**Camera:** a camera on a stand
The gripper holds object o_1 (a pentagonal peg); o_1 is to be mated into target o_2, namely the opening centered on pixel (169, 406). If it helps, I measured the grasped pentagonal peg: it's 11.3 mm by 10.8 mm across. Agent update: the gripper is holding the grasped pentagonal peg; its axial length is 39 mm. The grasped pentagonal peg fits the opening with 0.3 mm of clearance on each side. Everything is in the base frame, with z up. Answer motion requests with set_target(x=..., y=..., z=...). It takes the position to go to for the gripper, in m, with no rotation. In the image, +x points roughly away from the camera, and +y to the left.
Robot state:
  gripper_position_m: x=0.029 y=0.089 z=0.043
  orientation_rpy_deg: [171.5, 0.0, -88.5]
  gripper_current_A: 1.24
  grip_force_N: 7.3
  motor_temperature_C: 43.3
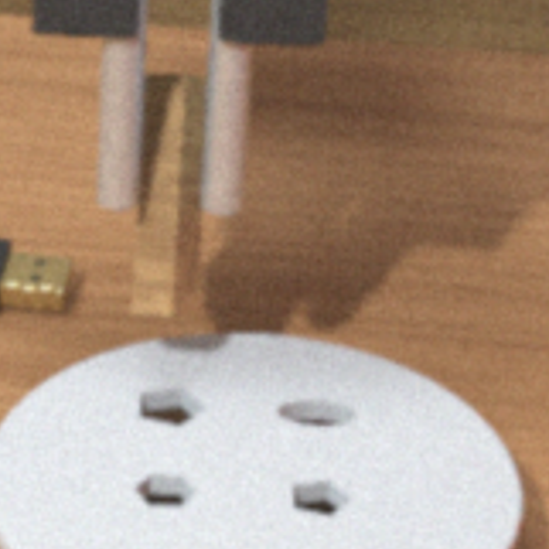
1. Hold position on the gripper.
set_target(x=0.029, y=0.089, z=0.043)
